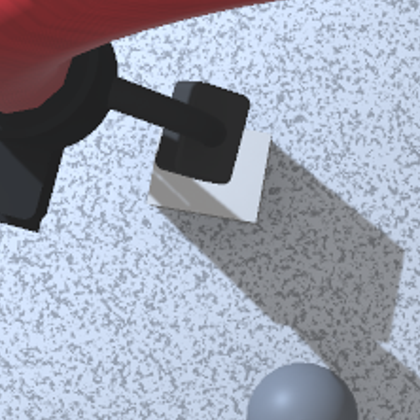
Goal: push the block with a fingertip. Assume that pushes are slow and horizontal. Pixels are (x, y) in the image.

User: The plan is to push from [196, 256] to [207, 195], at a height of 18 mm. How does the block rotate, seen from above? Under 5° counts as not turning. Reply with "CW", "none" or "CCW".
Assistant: none
